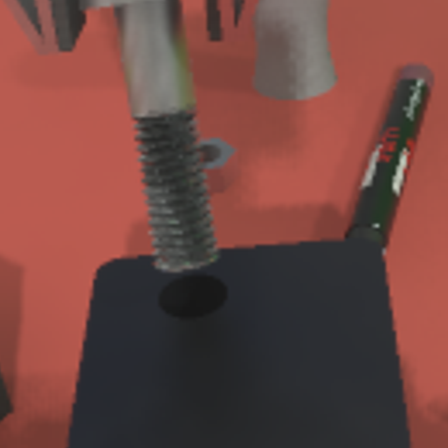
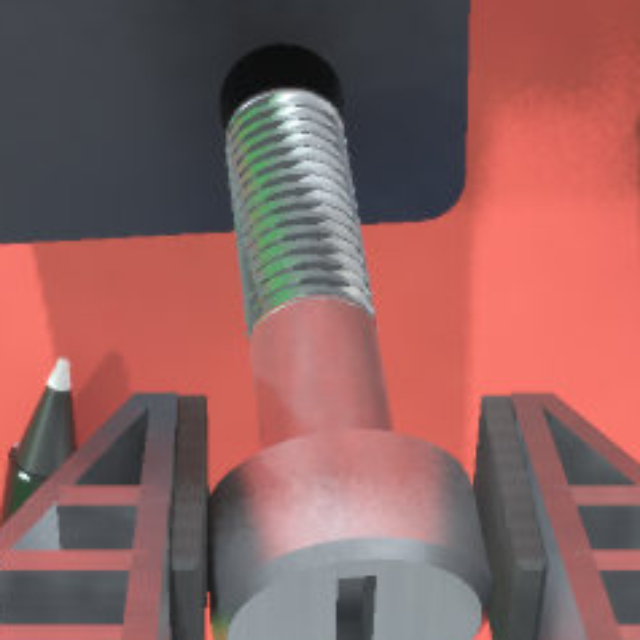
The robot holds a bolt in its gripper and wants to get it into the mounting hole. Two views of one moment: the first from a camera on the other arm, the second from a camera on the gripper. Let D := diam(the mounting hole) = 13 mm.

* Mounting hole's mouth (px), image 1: [193, 295]
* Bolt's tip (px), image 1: [187, 262]
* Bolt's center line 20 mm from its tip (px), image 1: [170, 152]
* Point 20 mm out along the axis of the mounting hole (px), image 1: [177, 205]
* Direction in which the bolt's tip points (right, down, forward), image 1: [0.12, 0.91, 0.40]
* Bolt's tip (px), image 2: [283, 131]
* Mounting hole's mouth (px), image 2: [281, 104]
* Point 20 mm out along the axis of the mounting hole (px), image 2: [289, 178]
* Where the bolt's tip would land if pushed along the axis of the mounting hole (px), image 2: [280, 104]
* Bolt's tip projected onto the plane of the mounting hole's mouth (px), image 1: [193, 295]

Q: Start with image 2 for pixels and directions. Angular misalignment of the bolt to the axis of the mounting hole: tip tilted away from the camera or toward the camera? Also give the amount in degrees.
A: 21 degrees toward

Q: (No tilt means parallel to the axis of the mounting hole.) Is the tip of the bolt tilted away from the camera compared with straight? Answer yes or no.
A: no

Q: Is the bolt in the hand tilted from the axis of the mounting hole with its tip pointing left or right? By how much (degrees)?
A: 1 degree left

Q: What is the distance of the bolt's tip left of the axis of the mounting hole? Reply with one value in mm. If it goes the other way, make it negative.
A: 0
